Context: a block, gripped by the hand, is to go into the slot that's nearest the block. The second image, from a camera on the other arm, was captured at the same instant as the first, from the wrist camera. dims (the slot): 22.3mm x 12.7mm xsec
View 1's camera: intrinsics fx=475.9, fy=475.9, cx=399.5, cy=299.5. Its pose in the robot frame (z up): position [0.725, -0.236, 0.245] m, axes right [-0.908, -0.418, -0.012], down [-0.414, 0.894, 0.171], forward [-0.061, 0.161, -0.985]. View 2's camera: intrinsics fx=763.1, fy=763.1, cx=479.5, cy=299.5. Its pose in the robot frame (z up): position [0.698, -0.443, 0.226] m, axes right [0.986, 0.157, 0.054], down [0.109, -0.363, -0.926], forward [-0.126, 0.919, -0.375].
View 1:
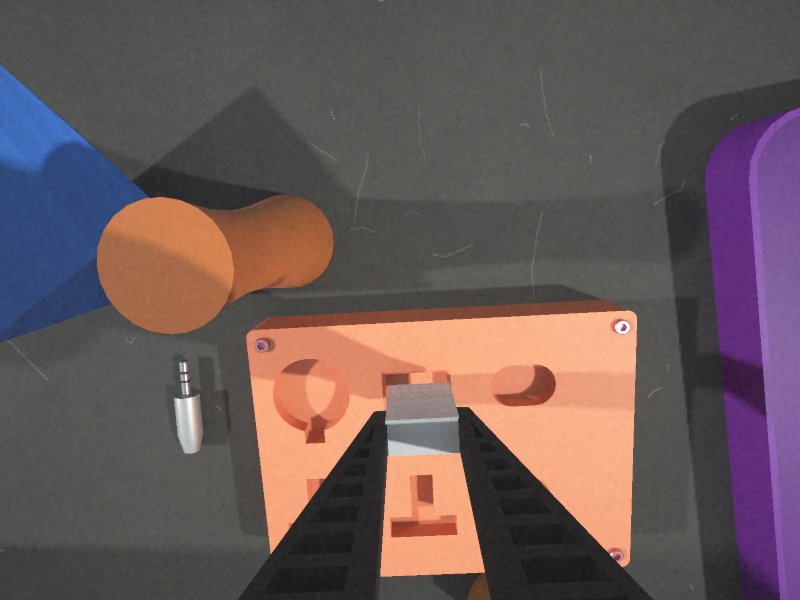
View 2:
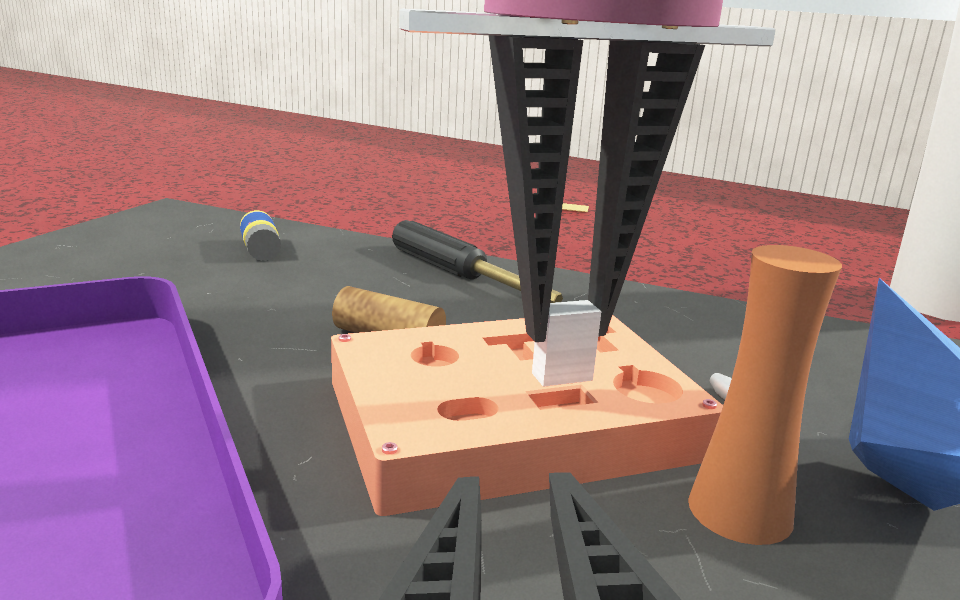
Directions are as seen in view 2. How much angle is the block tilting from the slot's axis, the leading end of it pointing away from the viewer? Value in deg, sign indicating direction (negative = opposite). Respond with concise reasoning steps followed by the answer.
If it were straight, the block would be seen about 63° from end-on
It's seen about 63° from end-on
Its rear end leans 63 - 63 = 0°
So: 0
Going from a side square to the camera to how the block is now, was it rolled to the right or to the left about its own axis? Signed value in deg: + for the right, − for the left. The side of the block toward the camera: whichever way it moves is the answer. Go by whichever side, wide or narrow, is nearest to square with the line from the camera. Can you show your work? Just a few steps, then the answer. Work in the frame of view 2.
Across its leading end, its midline runs from (537, 380) to (586, 374)
Square to the camera, that would run from (535, 374) to (589, 380)
So it's rolled about 27° to the right
So: +27
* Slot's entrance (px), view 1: (416, 390)
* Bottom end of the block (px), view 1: (419, 398)
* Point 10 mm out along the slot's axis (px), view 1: (417, 401)
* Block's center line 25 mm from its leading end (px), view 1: (422, 431)
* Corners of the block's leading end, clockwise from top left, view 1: (388, 384), (449, 381), (450, 412), (390, 415)
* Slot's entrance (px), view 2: (561, 396)
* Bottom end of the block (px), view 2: (562, 377)
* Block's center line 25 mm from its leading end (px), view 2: (568, 317)
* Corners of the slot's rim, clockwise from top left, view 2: (528, 392), (580, 385), (595, 401), (541, 408)
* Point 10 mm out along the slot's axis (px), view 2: (564, 373)
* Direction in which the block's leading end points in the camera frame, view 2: [-0.05, 0.92, 0.38]
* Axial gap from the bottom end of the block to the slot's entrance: 8.7 mm
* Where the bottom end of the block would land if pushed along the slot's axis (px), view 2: (560, 397)
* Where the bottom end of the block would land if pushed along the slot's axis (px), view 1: (419, 389)
